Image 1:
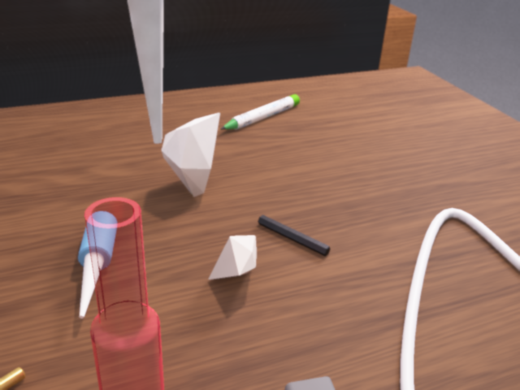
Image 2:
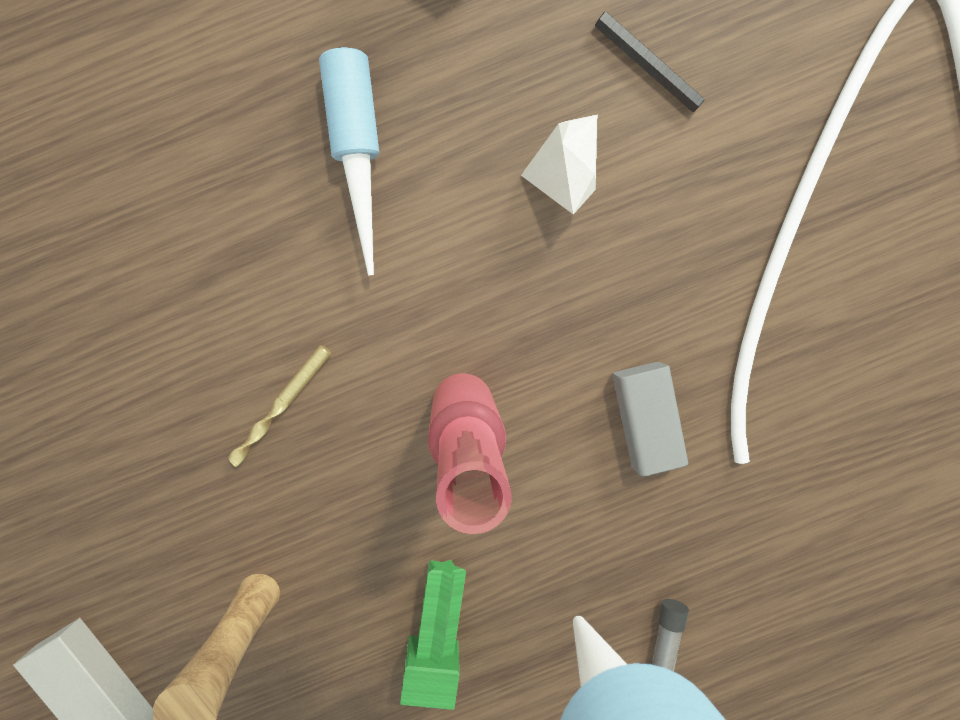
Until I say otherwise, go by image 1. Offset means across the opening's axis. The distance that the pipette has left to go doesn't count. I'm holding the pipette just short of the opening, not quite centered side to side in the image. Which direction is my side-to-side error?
Rightward.

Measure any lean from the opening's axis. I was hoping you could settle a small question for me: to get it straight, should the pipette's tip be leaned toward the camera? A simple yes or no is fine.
No

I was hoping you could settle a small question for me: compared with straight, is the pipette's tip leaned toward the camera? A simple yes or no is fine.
Yes

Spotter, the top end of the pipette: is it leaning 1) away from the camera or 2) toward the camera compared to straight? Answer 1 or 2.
1

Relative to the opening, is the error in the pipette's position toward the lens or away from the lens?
Toward the lens
